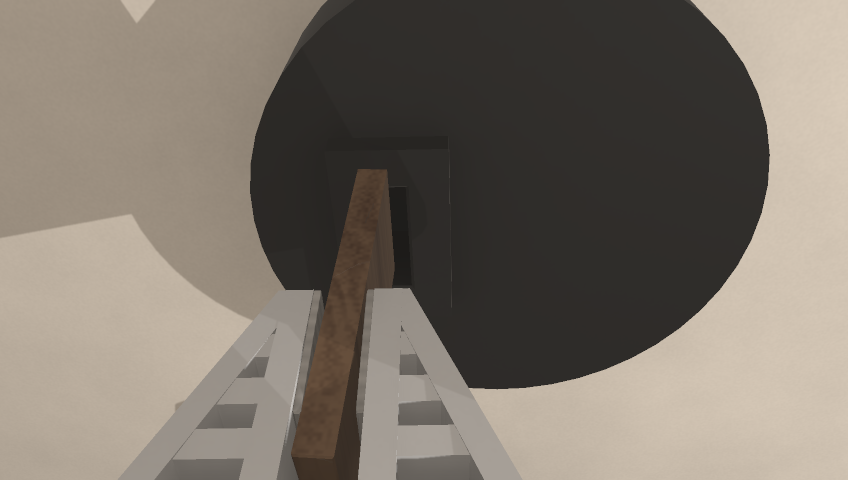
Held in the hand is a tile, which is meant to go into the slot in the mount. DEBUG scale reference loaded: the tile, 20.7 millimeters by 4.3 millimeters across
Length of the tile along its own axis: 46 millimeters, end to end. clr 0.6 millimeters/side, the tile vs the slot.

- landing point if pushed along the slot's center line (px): (383, 185)
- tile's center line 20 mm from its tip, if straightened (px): (364, 305)

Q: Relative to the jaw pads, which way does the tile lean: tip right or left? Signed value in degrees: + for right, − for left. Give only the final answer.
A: 5

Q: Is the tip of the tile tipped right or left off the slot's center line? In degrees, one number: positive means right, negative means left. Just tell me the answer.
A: 1
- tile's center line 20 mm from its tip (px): (359, 318)

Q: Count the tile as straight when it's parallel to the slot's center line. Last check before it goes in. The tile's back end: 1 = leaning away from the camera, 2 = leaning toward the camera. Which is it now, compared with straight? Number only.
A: 1
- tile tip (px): (377, 220)
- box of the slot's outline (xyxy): [373, 188, 411, 287]

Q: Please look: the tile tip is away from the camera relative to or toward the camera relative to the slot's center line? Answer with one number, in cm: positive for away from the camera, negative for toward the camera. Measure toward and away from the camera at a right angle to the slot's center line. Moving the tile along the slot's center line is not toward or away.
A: -1.1

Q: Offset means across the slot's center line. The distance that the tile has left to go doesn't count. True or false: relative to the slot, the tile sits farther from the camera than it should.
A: False
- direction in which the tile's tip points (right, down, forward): [0.07, -0.69, 0.72]
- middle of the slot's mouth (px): (393, 240)
